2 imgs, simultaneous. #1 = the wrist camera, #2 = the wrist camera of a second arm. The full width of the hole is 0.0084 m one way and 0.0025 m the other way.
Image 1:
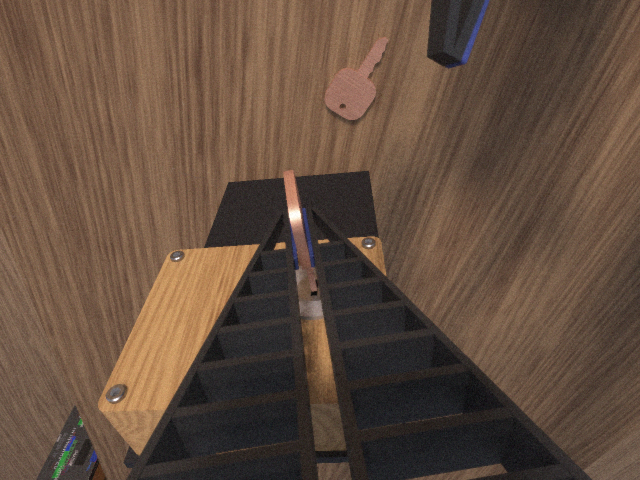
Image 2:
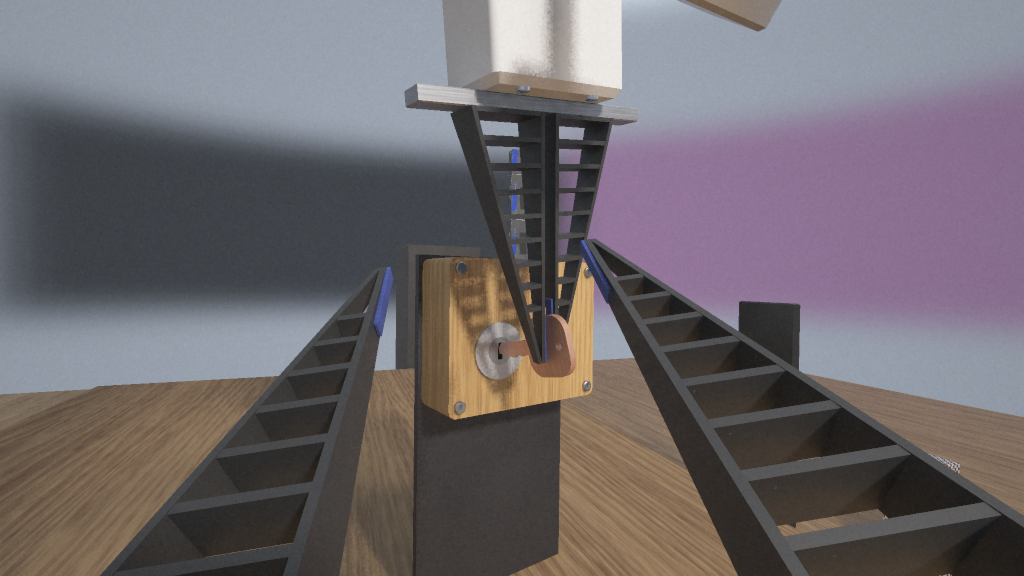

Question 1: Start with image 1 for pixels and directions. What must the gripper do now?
Swing the held part's back end 2 degrees to the right and 10 degrees further from the camera, pivoting on its tip. Roll it 8 degrees clockwise, as seen from its back end. Then guide it straight in.
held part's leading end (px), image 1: x=314, y=287
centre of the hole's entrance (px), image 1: x=314, y=287
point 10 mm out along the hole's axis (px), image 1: x=311, y=268
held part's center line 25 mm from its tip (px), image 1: x=304, y=244
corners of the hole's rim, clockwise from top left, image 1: x=311, y=280, x=318, y=279, x=317, y=295, x=310, y=295
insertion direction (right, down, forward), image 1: [0.10, 0.78, 0.62]
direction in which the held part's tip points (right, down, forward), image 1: [0.12, 0.65, 0.75]
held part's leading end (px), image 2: x=500, y=350
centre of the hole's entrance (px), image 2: x=500, y=351
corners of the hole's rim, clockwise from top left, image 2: x=498, y=342, x=502, y=342, x=502, y=359, x=498, y=359
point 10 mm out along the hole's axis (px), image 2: x=511, y=353
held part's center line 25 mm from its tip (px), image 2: x=532, y=347
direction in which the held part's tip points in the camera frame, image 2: [-0.59, 0.16, 0.79]
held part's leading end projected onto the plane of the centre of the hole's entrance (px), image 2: x=500, y=350
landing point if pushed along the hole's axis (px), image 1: x=314, y=287
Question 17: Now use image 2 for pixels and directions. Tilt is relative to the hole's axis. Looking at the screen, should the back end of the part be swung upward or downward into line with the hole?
downward
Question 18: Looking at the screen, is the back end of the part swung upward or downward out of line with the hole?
upward
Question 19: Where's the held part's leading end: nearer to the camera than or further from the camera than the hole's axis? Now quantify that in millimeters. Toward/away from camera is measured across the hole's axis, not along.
0 mm
